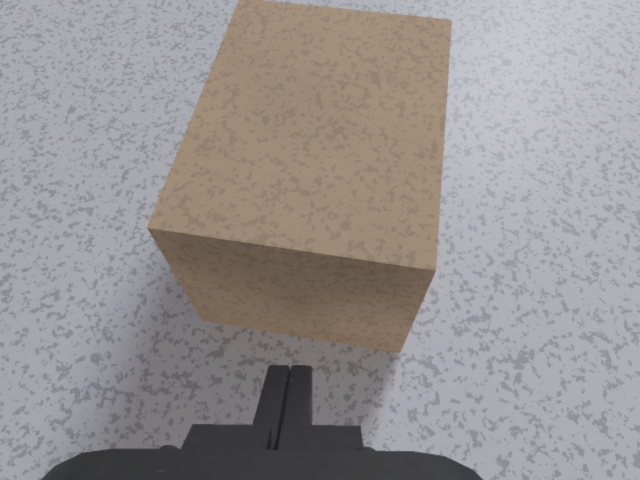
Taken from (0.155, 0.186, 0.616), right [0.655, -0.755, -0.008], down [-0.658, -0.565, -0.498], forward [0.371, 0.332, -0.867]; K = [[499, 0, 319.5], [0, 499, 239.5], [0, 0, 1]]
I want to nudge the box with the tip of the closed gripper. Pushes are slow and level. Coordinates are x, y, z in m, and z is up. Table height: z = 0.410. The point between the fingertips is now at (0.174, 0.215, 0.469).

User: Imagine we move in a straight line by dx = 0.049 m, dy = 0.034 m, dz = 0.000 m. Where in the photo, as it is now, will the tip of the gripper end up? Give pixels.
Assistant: (313, 218)

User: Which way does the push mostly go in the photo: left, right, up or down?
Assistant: up

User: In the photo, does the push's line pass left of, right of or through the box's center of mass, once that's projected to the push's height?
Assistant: Through it

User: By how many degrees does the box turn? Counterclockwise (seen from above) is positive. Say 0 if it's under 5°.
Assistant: 0
